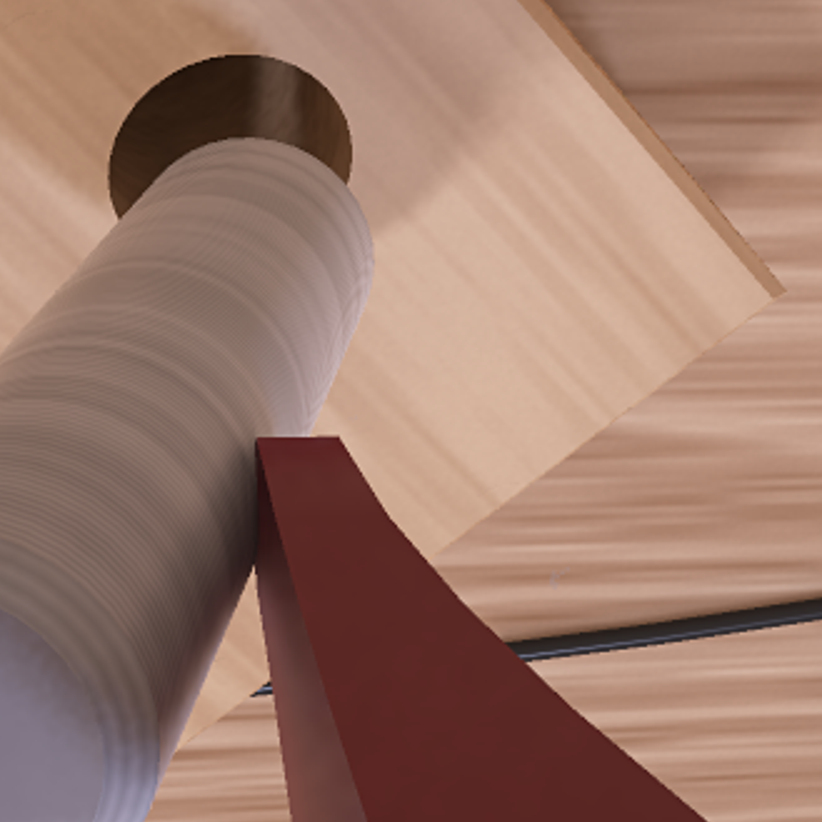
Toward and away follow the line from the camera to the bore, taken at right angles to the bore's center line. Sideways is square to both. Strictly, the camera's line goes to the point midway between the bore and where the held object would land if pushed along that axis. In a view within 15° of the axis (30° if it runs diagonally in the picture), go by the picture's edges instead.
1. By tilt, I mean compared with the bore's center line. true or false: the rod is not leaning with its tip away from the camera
false
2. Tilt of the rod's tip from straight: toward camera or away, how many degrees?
Away, 21°
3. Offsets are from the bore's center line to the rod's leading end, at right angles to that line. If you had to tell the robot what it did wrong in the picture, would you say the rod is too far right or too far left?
I'd say it's too far left.
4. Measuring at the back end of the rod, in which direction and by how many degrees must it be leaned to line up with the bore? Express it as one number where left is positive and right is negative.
-15°
